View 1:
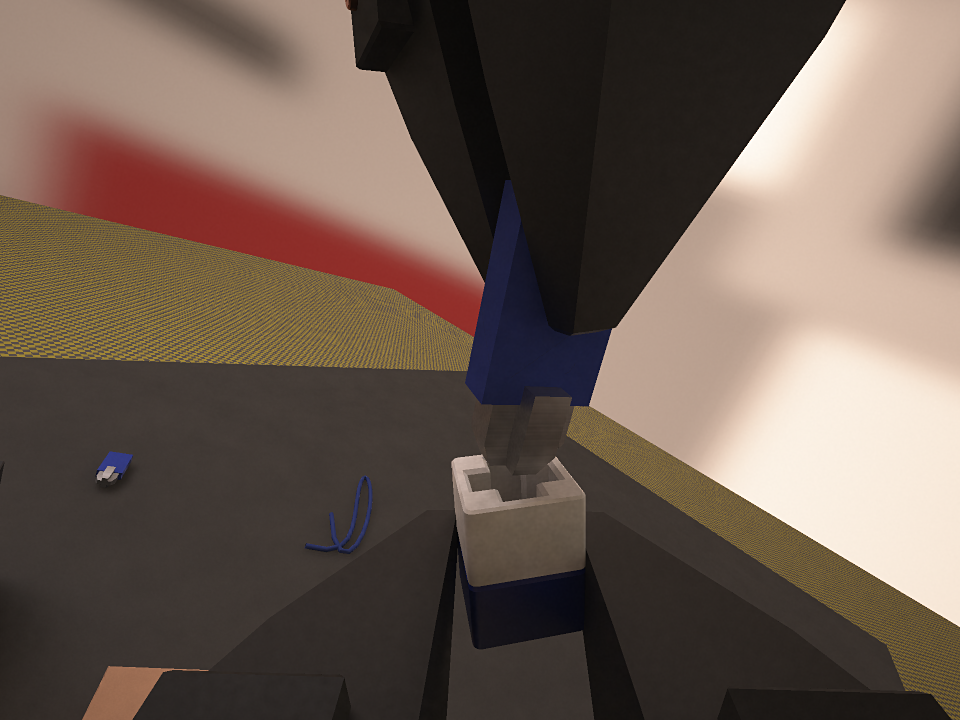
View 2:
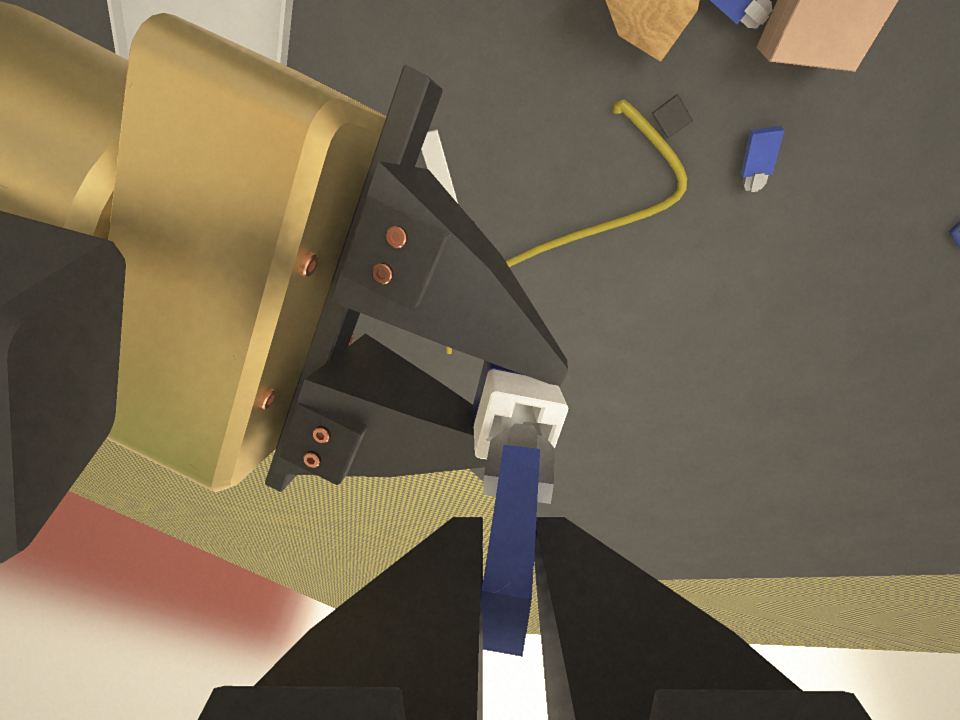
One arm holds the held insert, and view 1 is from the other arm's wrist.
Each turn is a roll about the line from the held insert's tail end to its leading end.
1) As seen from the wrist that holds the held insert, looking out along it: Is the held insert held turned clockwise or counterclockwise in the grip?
clockwise
